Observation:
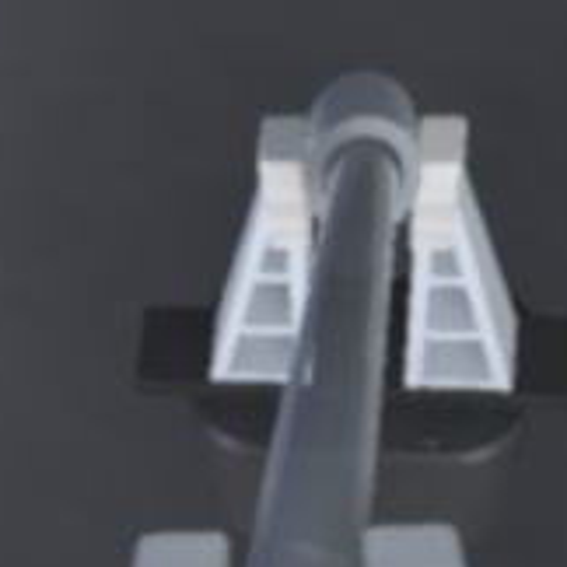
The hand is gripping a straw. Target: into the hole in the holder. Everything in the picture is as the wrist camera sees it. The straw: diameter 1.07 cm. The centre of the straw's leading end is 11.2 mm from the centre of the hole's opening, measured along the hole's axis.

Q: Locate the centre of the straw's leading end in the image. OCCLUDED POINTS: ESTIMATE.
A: x=363, y=183
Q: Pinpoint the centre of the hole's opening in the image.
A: x=362, y=178
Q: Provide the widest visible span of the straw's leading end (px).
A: 70 px
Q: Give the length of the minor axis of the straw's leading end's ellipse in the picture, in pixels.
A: 66 px
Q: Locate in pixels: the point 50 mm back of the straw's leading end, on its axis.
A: x=347, y=291
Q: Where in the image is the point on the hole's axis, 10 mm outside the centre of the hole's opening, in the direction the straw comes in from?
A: x=363, y=195
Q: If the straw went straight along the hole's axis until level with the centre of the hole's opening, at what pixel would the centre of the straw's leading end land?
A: x=362, y=164
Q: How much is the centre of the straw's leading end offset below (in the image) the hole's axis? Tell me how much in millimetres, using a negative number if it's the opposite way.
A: -2
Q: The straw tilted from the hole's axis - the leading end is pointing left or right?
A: right
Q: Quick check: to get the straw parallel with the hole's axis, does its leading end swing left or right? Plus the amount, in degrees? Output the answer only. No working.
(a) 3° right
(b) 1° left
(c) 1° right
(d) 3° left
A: d
